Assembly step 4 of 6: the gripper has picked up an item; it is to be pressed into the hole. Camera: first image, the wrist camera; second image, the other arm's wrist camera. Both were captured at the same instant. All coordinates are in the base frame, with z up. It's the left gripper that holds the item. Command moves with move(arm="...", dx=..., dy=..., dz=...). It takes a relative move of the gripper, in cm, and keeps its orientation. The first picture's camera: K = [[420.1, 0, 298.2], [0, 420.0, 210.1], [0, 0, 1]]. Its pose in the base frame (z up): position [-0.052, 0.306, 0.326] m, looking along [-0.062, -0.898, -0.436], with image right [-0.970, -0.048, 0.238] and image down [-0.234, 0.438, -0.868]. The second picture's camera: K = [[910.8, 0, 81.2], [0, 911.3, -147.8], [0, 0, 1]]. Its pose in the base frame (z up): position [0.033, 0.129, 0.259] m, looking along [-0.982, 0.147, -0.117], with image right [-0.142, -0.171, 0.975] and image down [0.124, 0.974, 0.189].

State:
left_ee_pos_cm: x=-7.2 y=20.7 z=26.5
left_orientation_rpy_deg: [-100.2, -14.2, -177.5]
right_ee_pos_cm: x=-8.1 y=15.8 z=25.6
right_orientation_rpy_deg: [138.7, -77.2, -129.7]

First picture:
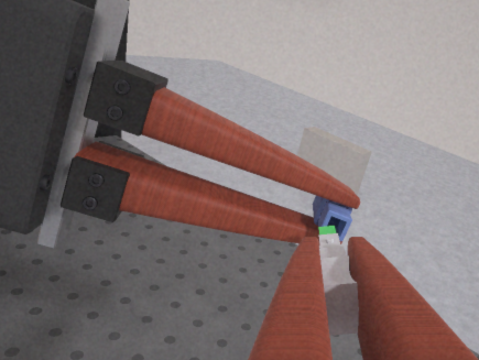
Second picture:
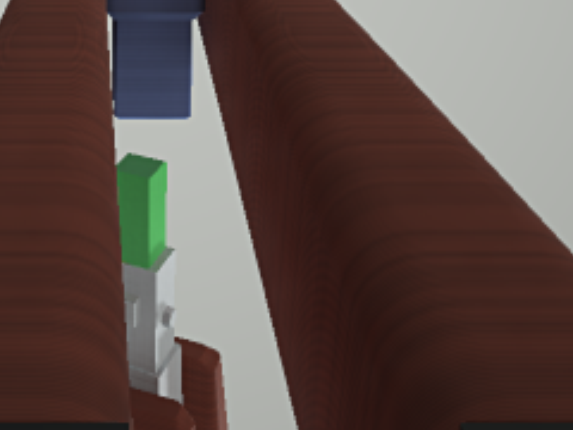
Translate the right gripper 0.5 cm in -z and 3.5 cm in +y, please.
move(arm="right", dx=0.0, dy=3.5, dz=-0.5)
